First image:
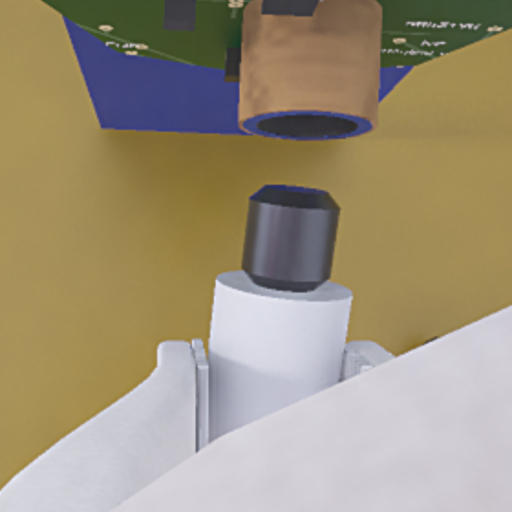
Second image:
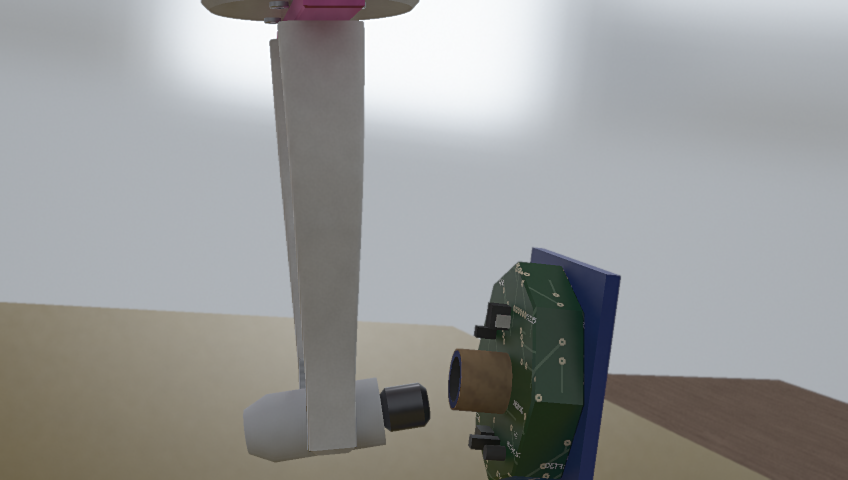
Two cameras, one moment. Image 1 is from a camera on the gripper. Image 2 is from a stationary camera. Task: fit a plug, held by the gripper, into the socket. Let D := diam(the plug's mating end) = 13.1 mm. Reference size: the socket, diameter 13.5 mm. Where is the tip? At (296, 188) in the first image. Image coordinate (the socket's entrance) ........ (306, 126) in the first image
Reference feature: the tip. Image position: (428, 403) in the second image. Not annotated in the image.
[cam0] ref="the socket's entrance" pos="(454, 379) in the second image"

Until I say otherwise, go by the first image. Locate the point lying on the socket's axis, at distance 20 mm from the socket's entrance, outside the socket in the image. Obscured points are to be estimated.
(299, 276)
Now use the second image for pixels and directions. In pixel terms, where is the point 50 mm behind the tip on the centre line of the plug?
(258, 430)
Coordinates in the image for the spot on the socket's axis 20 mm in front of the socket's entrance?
(388, 373)
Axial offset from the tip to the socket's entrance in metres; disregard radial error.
0.0071 m
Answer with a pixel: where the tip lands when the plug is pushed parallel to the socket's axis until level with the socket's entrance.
(451, 405)
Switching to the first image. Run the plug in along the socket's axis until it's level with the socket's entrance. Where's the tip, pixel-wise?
(298, 138)
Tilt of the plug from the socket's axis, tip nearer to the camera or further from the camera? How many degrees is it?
nearer, 14°
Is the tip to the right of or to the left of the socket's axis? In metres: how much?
left, 0.0010 m
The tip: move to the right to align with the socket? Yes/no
yes
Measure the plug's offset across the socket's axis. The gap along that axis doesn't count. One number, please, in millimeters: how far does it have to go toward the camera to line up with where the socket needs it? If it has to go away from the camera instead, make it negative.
+7.9 mm
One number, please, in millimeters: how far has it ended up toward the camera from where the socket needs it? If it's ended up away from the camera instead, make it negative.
-7.9 mm
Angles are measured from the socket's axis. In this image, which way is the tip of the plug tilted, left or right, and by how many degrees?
Right, 5 degrees
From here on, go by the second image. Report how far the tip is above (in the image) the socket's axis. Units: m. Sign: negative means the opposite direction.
-0.0077
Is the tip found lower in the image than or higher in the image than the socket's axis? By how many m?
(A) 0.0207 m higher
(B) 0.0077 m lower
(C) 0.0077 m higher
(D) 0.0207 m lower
B
